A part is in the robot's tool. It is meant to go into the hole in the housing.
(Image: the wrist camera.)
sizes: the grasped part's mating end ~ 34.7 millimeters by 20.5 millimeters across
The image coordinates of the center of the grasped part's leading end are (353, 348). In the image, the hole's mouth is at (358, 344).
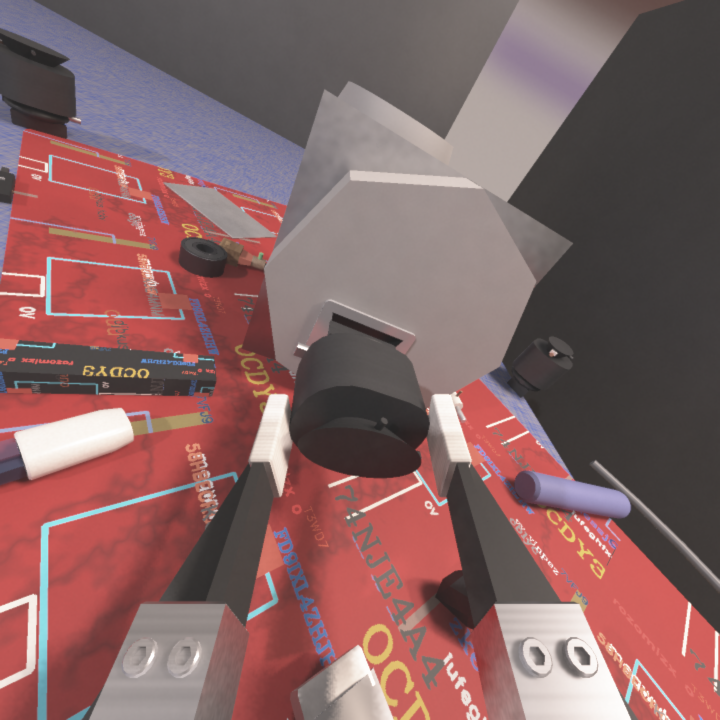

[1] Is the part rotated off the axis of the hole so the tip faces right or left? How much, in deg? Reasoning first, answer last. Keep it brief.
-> Tip at (353, 348)
50 mm back along its center line: (360, 430)
If it were straight, that would be at (355, 429)
The difference has a component of 4.7 px right
At about 2.73 px/mm, that's 4.7 / 2.73 = 1.7 mm
Its tail end leans asin(1.7 / 50) = 2° that way, so its tip points left
Answer: left, 2 degrees
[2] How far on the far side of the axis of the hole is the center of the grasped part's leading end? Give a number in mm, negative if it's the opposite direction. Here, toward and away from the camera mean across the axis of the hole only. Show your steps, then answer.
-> Tip at (353, 348), hole at (358, 344)
Gap along the axis ≈ 9.3 mm
Pushed straight in, it lands at (353, 337)
Its miss has a component of 7.7 px towards the camera
Scale that way ≈ 1.59 px/mm
Offset = 7.7 / 1.59 = 4.8 mm
Answer: -4.8
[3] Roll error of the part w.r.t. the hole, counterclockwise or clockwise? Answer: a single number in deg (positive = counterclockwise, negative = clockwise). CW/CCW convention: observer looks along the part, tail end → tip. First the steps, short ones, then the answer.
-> Across its tip, its midline runs from (323, 336) to (382, 358)
Matched to the hole, that would run from (323, 337) to (382, 358)
So it's rolled about 2° clockwise
Answer: -2
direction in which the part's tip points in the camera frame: [-0.07, -0.63, 0.77]
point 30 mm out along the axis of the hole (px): (360, 384)
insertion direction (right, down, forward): [-0.03, -0.62, 0.78]
